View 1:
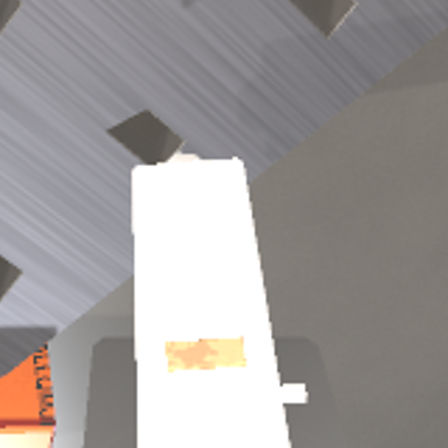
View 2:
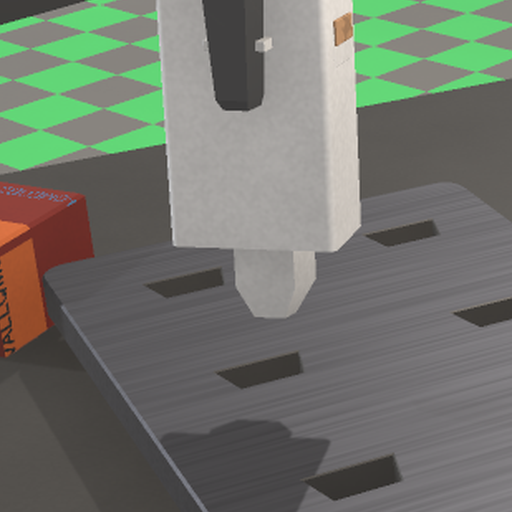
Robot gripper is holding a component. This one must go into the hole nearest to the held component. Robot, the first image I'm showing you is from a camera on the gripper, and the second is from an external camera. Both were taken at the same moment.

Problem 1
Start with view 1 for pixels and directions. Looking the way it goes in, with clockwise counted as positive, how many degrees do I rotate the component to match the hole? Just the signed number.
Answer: -36

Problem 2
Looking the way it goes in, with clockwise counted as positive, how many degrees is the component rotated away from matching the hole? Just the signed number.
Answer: +36

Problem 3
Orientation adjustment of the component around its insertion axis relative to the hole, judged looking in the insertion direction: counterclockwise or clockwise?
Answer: counterclockwise

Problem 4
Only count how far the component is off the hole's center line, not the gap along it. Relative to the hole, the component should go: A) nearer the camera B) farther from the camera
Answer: B

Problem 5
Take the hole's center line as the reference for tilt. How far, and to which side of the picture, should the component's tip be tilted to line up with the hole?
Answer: 9° to the left

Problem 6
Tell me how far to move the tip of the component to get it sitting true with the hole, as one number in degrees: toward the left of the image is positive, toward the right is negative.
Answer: 9°

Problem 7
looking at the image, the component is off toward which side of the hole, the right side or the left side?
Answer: the right side
